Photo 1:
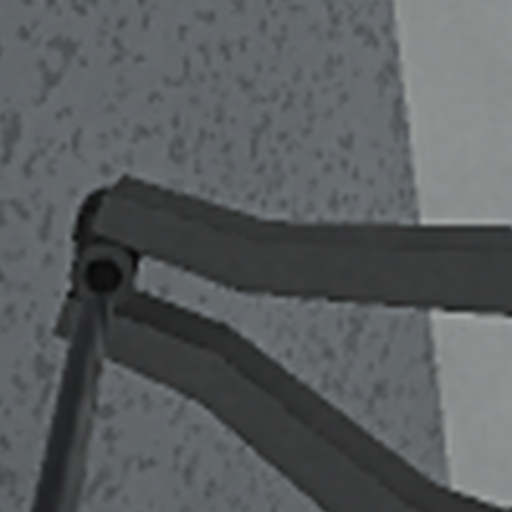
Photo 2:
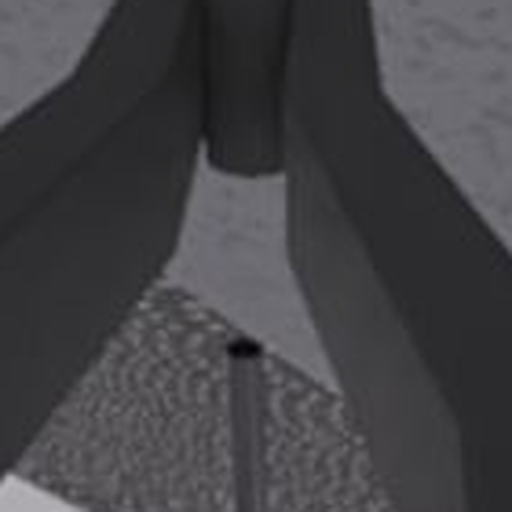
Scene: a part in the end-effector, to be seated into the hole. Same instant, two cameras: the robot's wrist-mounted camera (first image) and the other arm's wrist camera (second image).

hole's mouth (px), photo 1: (103, 276)
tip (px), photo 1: (94, 310)
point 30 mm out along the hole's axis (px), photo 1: (94, 322)
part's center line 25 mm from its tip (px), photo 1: (85, 355)
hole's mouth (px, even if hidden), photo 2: (252, 157)
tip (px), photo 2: (243, 349)
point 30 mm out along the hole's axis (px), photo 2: (257, 352)
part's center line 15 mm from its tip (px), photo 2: (247, 433)
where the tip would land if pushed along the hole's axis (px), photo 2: (237, 154)
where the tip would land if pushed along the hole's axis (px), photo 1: (102, 266)

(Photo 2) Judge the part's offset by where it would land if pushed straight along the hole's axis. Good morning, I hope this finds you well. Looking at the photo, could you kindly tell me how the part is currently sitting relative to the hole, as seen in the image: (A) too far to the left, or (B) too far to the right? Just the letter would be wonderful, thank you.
A

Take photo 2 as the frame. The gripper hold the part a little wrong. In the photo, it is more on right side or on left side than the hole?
Left side
